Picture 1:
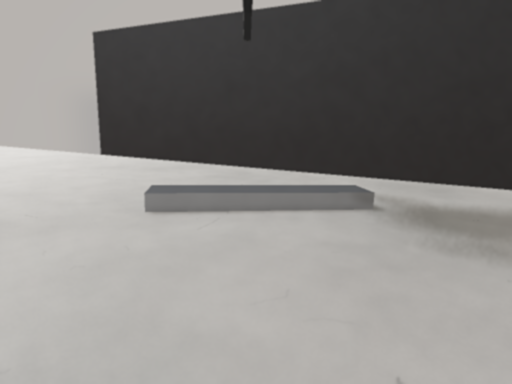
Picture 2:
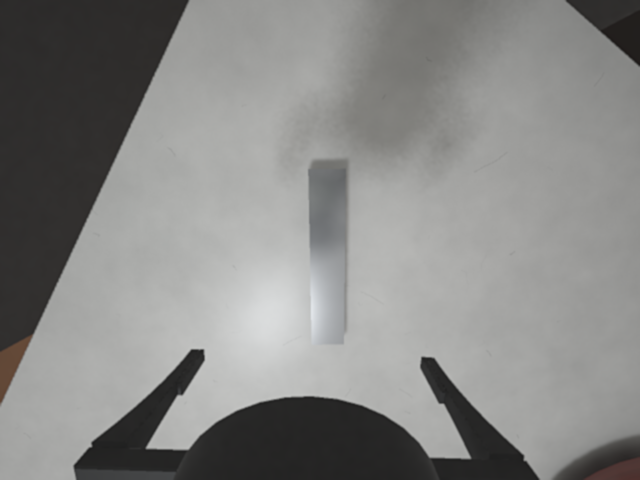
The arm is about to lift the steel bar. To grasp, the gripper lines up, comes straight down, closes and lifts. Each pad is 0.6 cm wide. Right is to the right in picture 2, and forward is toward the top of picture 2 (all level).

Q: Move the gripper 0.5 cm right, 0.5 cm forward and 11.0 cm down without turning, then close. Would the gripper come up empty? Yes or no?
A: Yes

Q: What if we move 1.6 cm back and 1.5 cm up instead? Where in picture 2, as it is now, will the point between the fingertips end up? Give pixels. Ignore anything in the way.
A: (312, 413)

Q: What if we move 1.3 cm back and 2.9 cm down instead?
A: (314, 345)

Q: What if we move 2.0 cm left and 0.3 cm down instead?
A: (269, 354)

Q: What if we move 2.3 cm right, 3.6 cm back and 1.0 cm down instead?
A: (357, 405)
